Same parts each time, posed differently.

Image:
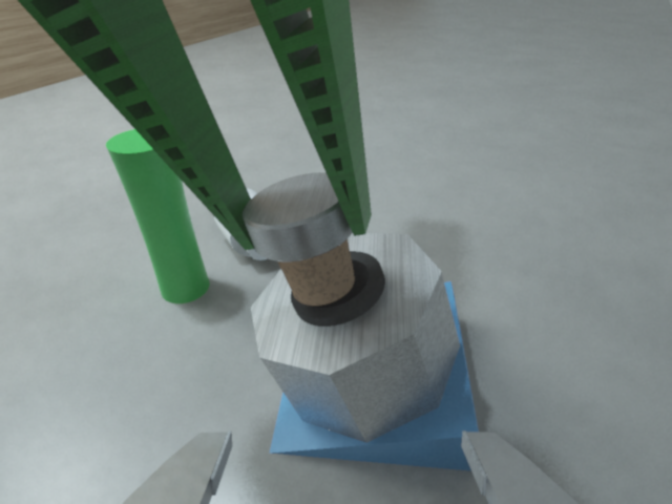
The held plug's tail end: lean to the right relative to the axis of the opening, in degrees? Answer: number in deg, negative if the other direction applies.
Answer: +6.0
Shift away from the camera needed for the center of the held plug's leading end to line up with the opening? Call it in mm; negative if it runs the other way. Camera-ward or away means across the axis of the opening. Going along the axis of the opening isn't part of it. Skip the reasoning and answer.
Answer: +3.9
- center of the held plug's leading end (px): (323, 284)

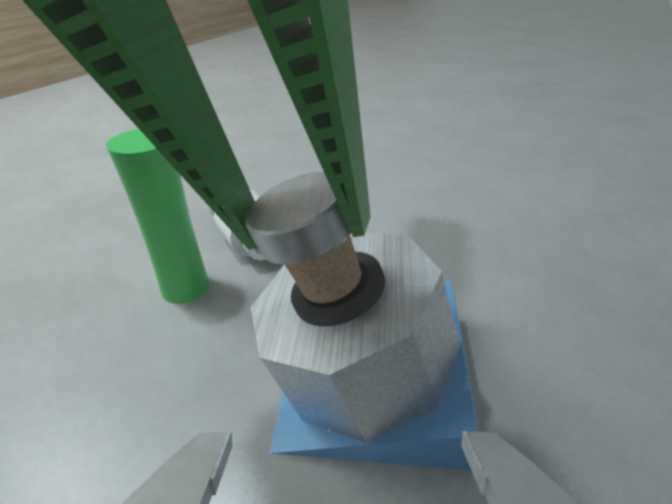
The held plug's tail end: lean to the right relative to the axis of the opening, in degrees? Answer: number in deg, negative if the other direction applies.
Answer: 0.0
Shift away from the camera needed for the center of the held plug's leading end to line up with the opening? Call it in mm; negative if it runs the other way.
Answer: +1.6
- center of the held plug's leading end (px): (331, 280)

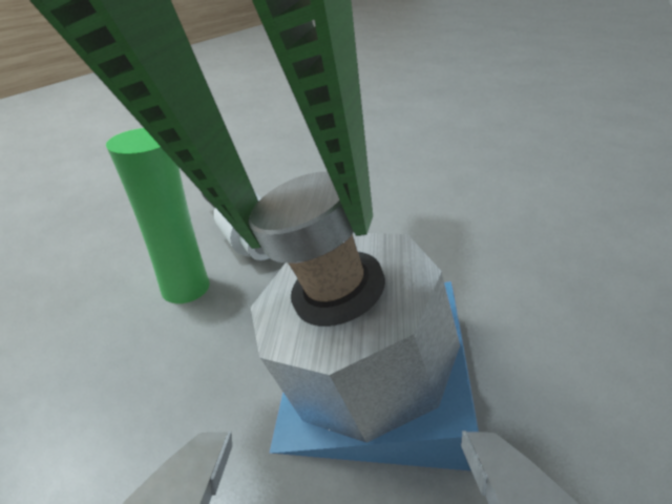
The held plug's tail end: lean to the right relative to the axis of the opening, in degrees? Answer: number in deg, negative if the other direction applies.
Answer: 0.0
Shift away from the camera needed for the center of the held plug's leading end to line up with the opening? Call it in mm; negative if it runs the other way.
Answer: 0.0
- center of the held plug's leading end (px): (334, 279)

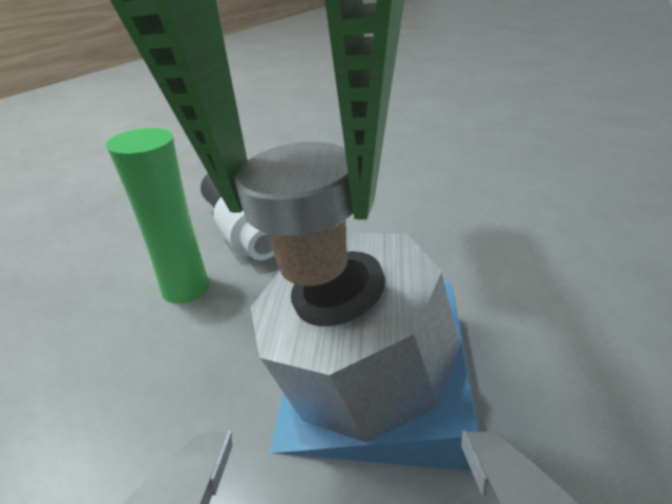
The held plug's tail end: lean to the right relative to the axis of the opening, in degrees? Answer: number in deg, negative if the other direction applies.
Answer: +12.0
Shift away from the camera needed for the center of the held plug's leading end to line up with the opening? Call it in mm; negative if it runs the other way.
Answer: +8.4
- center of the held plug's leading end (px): (313, 263)
